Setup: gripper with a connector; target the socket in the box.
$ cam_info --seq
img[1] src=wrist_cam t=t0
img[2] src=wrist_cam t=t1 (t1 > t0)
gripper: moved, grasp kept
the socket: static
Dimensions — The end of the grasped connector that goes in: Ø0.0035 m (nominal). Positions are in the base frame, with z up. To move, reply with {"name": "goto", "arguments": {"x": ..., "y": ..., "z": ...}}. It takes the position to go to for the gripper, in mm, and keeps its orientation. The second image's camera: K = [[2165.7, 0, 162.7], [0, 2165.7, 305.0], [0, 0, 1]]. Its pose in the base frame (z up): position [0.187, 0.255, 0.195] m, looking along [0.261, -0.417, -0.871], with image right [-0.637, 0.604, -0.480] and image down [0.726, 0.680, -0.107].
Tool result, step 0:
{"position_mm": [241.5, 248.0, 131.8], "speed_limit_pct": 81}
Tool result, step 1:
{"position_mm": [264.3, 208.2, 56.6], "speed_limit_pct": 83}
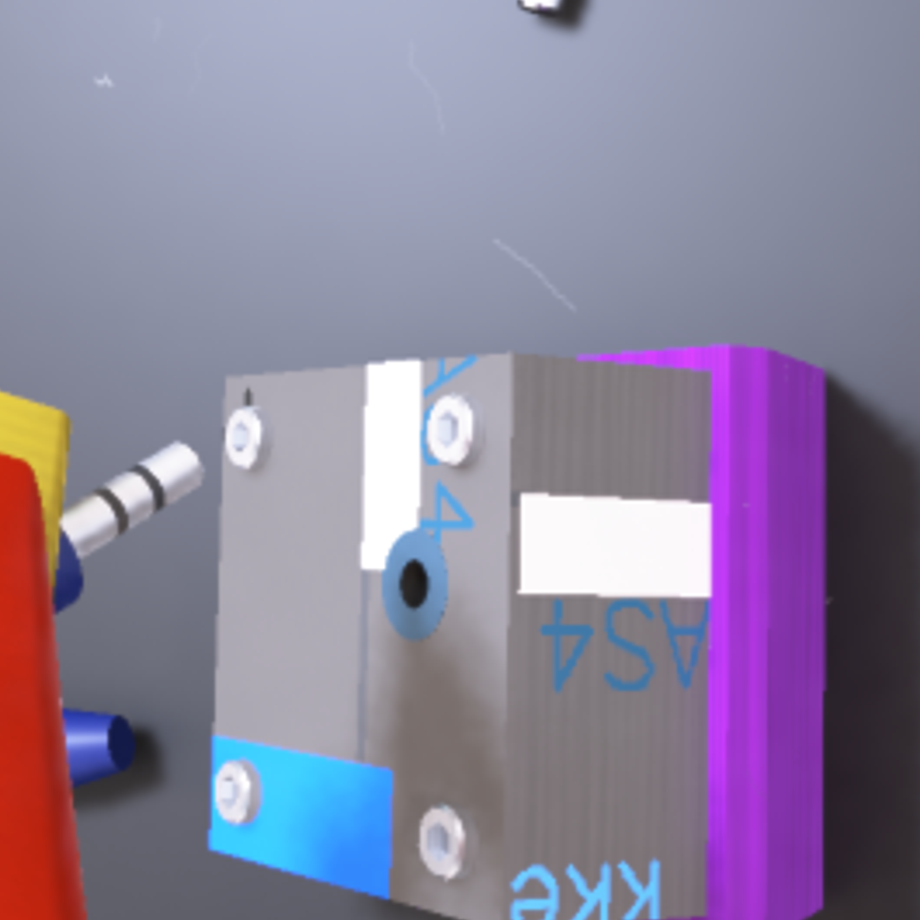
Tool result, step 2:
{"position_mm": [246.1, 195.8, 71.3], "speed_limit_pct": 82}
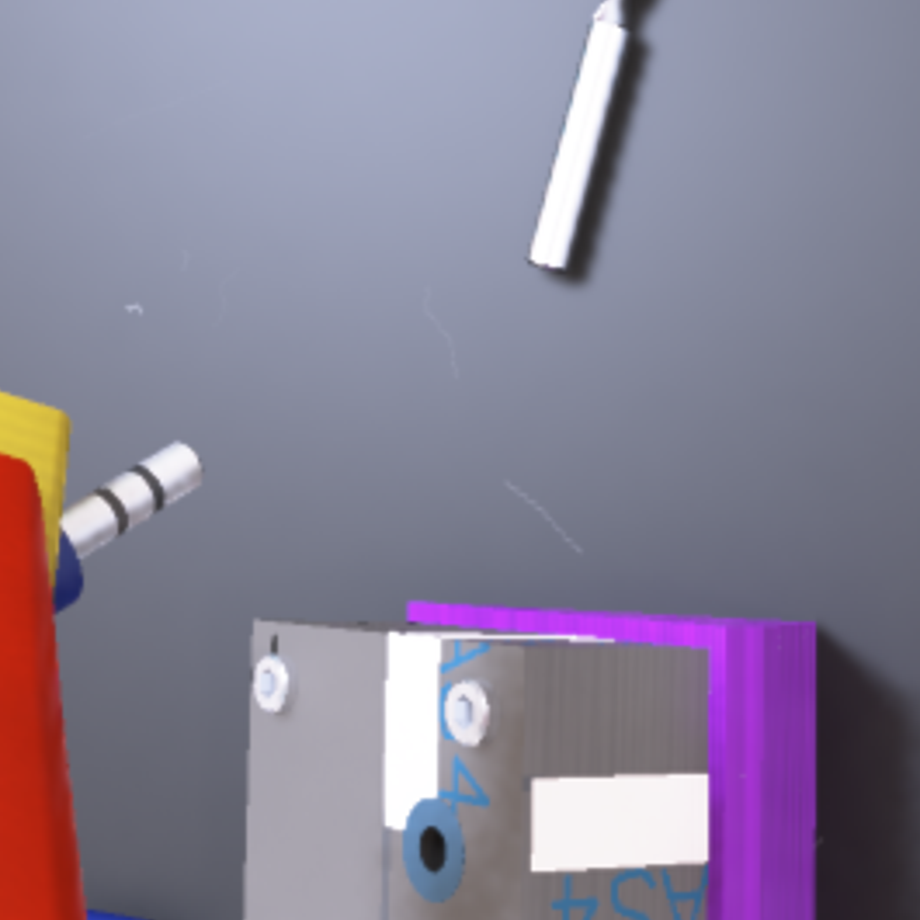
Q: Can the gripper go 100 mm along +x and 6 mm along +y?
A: {"name": "goto", "arguments": {"x": 346.1, "y": 201.8, "z": 71.3}}
